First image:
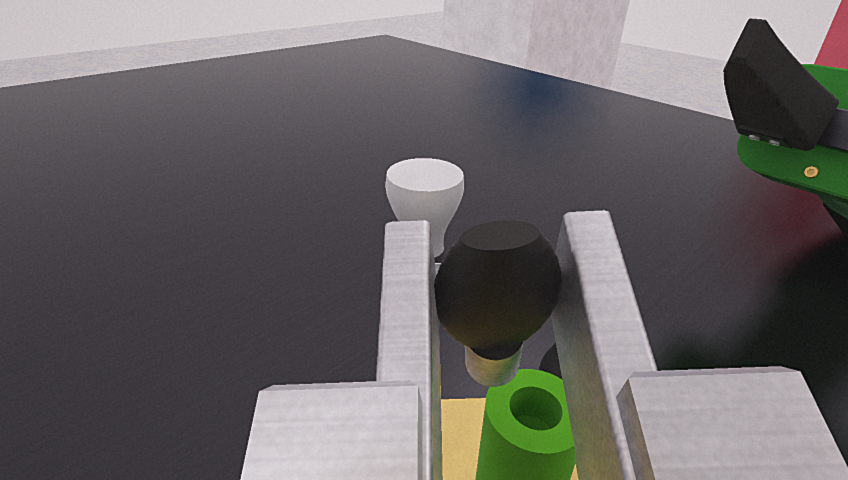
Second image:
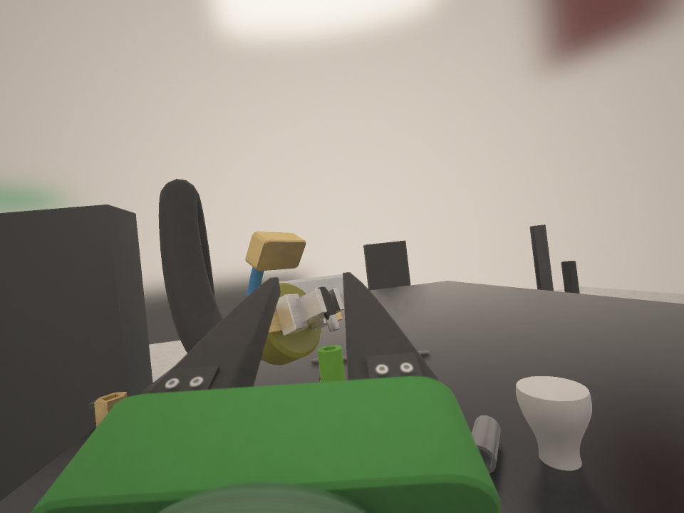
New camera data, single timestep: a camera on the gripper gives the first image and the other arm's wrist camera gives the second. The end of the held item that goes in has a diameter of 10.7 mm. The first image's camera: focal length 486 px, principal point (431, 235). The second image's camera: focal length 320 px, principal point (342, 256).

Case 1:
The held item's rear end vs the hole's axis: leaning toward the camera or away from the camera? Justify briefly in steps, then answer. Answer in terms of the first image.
If it were straight, the held item would be seen about 44° from end-on
It's seen about 23° from end-on
Its rear end leans 44 - 23 = 21° toward the camera, so its bottom points away from the camera
=> Toward
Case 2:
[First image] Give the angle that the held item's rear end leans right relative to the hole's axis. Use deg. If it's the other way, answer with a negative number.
0
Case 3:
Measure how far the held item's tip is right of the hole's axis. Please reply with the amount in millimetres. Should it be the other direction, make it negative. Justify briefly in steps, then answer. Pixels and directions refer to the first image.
Bottom at (492, 361), hole at (535, 407)
Gap along the axis ≈ 13.6 mm
Pushed straight in, it lands at (486, 406)
Its miss has a component of 49.1 px left
Scale that way ≈ 4.8 px/mm
Offset = 49.1 / 4.8 = 10.2 mm
=> -10.2
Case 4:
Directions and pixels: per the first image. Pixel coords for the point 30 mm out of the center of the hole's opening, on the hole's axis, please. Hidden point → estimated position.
(559, 299)
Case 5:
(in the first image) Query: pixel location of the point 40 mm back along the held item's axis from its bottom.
(499, 240)
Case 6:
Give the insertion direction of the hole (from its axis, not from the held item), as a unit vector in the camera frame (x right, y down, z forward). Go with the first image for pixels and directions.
[-0.03, 0.84, 0.54]
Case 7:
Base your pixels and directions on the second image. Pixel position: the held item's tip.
(335, 330)
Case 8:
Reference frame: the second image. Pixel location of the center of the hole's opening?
(329, 348)
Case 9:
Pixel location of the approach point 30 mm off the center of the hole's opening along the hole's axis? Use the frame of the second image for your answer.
(325, 314)
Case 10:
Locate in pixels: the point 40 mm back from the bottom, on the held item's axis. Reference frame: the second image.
(321, 288)
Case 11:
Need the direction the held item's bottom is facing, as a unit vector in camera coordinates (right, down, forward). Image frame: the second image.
[0.32, 0.90, -0.30]
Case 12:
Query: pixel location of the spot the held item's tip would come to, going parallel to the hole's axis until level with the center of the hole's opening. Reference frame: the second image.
(336, 345)
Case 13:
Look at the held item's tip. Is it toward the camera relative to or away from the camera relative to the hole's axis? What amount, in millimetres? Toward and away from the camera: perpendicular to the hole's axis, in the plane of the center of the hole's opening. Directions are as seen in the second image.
Away, 8.1 mm
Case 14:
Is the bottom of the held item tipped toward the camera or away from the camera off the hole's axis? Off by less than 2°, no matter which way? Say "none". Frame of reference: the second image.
Toward
